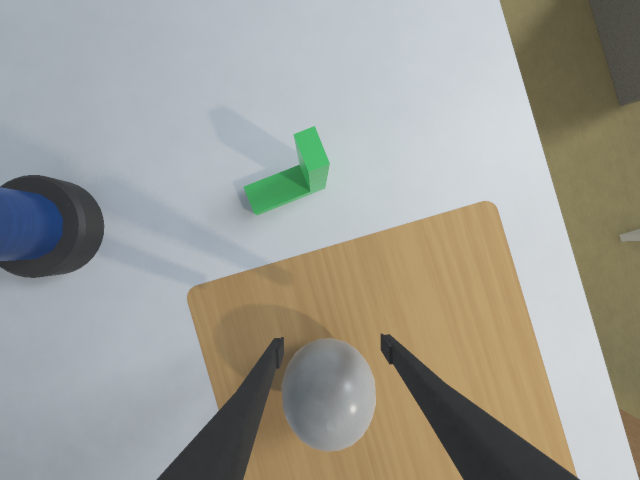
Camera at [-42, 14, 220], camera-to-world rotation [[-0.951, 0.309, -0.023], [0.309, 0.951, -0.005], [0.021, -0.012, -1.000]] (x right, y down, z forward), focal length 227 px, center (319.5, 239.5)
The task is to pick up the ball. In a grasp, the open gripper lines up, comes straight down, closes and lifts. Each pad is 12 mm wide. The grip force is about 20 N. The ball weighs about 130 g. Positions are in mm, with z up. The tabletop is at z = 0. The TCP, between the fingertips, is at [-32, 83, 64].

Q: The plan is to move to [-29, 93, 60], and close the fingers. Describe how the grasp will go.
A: The fingers miss it, and close on air.

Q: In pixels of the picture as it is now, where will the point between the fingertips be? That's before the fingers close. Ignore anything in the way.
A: [332, 355]

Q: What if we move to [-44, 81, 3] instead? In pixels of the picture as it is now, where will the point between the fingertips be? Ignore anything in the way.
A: [339, 308]

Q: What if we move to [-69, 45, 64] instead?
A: [366, 272]
